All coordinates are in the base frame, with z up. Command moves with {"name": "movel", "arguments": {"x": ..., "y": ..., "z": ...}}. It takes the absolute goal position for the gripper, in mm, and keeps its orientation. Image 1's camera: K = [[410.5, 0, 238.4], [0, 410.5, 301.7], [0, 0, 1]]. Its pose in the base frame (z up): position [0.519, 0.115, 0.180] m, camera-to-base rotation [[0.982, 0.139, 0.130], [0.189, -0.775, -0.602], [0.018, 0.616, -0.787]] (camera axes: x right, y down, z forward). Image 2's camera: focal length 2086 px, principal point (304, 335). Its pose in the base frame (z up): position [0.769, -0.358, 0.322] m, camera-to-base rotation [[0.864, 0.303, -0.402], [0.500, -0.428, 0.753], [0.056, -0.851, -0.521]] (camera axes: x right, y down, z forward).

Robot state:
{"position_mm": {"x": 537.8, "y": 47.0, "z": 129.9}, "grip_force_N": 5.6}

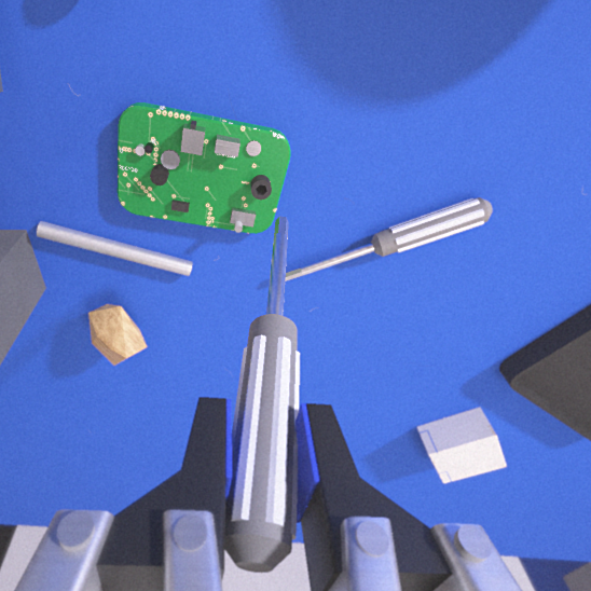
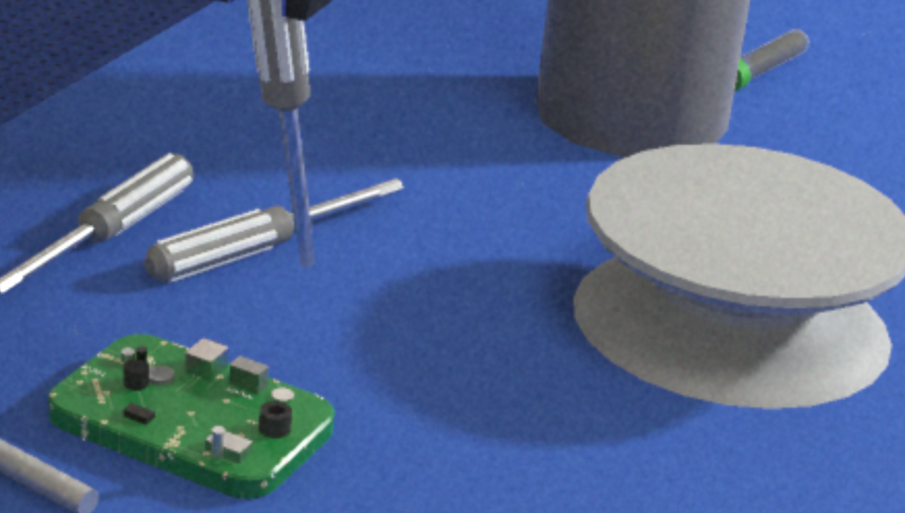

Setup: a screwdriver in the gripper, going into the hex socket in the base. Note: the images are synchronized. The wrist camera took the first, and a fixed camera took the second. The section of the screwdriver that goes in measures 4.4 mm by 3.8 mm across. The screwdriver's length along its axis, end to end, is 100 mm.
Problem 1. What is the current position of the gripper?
{"x": 537.8, "y": 47.0, "z": 129.9}
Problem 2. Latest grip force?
5.6 N
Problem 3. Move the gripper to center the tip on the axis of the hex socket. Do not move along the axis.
{"name": "movel", "arguments": {"x": 535.2, "y": 39.4, "z": 129.9}}
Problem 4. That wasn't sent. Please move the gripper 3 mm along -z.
{"name": "movel", "arguments": {"x": 537.8, "y": 47.0, "z": 126.9}}
